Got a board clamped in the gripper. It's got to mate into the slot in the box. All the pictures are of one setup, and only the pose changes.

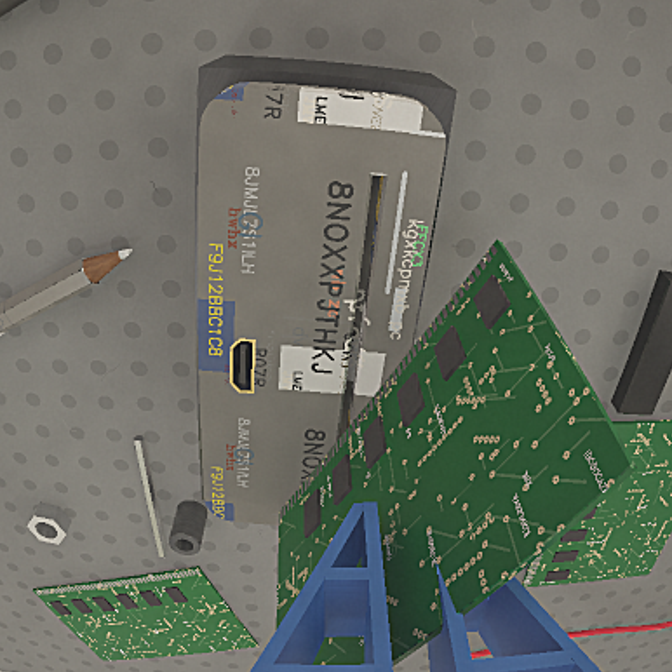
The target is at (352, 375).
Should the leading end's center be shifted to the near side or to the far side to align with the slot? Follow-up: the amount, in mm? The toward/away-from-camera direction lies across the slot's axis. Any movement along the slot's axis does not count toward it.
near side, 6 mm
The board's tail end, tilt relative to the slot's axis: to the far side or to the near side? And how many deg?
far side, 2.9°
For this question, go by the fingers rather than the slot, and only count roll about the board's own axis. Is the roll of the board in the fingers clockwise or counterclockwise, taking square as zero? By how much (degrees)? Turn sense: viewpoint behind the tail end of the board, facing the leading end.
clockwise, 31.1°
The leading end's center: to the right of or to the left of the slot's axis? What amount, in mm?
right, 5 mm
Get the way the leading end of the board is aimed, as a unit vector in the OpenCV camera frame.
[-0.03, -0.56, 0.83]
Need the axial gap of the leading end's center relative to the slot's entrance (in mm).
1 mm

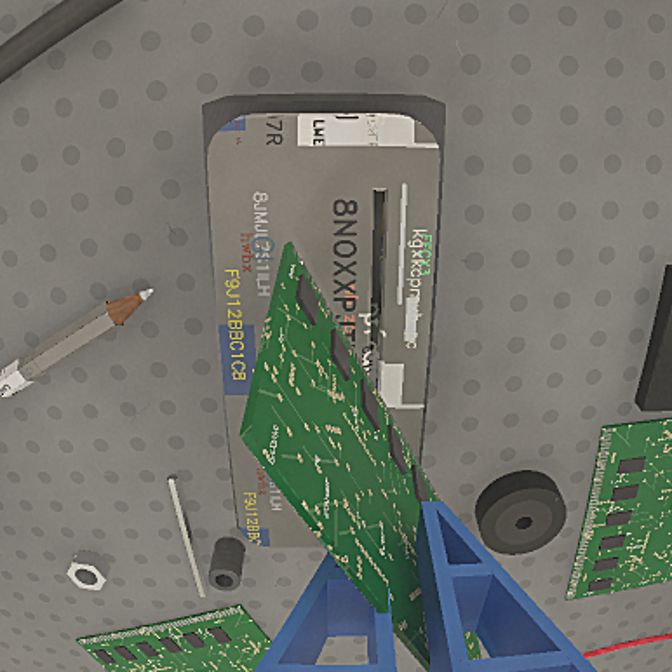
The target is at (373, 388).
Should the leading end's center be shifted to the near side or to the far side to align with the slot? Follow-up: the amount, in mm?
near side, 5 mm
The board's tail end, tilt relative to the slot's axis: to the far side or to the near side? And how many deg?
far side, 2.2°
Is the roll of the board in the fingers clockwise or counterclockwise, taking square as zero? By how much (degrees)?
counterclockwise, 27.8°
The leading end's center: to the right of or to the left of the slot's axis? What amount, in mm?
right, 2 mm
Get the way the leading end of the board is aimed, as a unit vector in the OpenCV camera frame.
[0.01, -0.48, 0.88]
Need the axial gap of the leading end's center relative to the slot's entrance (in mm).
2 mm

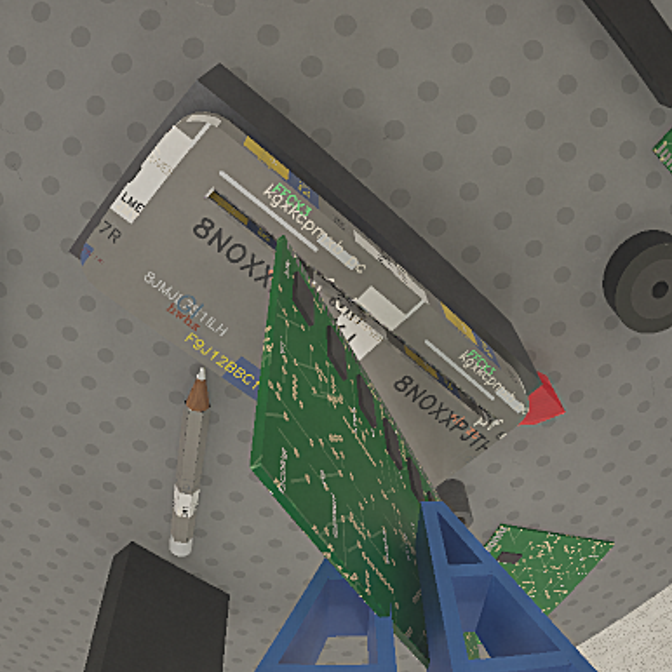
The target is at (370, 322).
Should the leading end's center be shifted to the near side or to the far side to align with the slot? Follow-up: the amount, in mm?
near side, 17 mm
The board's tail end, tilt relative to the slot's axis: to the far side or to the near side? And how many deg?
0.0°
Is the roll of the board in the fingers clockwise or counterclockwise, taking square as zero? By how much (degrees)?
counterclockwise, 27.2°
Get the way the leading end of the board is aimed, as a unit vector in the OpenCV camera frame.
[-0.03, -0.54, 0.84]
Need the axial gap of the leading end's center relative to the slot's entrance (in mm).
9 mm

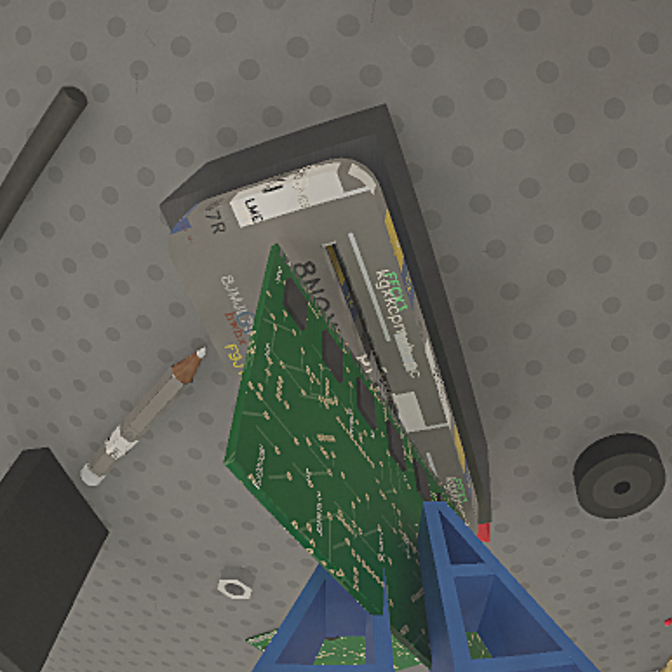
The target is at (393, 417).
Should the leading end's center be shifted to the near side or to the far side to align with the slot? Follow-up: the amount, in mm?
far side, 6 mm
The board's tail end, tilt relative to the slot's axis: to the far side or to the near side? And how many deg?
near side, 2.7°
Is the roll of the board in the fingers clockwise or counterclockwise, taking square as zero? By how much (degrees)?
counterclockwise, 31.0°
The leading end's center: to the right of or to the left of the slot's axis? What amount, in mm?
left, 3 mm
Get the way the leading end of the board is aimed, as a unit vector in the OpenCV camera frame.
[0.00, -0.52, 0.86]
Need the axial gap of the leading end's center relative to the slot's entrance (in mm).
2 mm

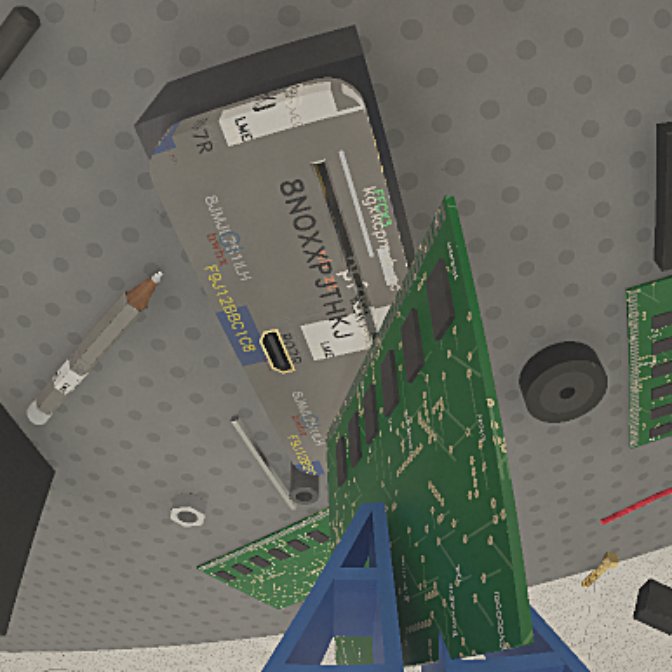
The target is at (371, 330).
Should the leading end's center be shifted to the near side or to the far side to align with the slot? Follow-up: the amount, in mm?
far side, 12 mm
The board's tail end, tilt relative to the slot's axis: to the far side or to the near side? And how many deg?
far side, 17.9°
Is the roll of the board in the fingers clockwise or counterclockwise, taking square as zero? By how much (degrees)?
clockwise, 11.9°
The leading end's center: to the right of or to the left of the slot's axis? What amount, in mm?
0 mm
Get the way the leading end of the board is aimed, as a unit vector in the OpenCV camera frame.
[-0.04, -0.85, 0.52]
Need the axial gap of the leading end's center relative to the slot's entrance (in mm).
21 mm

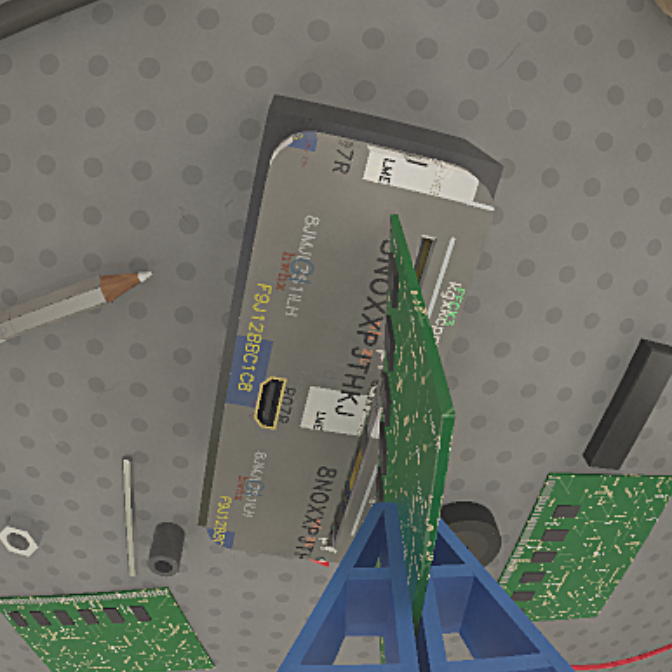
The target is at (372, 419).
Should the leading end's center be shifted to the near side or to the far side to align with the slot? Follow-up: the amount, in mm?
far side, 6 mm
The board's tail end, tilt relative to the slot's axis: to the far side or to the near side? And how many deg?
far side, 1.5°
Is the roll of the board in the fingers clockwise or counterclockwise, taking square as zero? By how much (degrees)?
0.0°
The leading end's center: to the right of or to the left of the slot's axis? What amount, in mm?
right, 4 mm
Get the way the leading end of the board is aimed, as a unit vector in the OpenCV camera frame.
[0.00, -0.52, 0.86]
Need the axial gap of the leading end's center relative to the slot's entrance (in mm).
2 mm

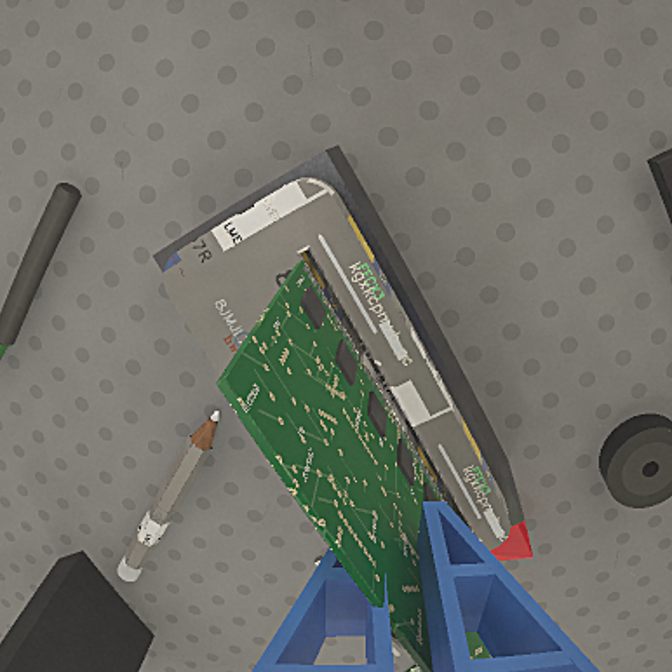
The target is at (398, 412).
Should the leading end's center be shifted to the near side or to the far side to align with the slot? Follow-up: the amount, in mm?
0 mm
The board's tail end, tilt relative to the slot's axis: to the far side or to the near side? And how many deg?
near side, 0.1°
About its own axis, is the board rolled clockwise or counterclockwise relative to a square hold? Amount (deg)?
counterclockwise, 30.0°
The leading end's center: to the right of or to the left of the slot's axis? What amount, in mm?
0 mm
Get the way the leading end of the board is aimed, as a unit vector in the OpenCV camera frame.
[0.10, -0.35, 0.93]
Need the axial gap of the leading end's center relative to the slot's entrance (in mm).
8 mm

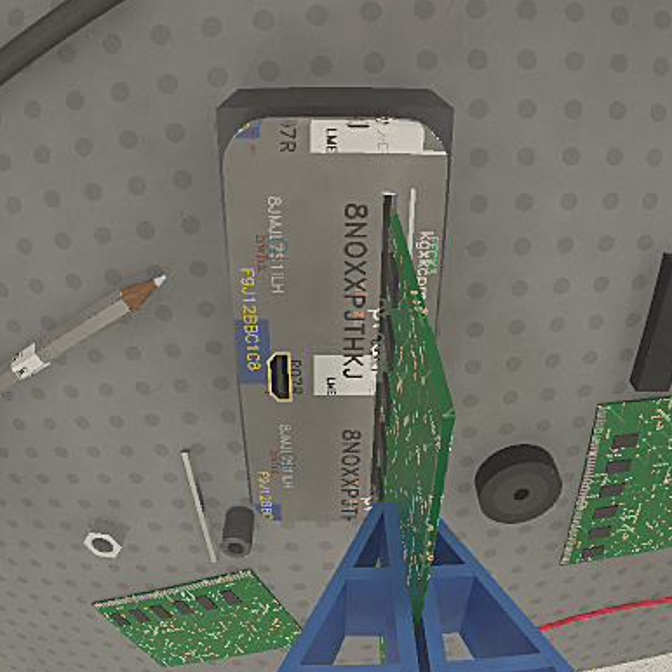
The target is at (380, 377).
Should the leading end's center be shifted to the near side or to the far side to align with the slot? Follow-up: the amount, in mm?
0 mm
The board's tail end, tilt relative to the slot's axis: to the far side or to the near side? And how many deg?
0.0°
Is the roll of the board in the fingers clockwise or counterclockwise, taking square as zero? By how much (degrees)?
0.0°
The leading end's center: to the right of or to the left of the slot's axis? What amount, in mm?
0 mm
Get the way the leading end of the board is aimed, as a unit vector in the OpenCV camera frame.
[0.00, -0.52, 0.86]
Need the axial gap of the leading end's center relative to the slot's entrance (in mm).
11 mm
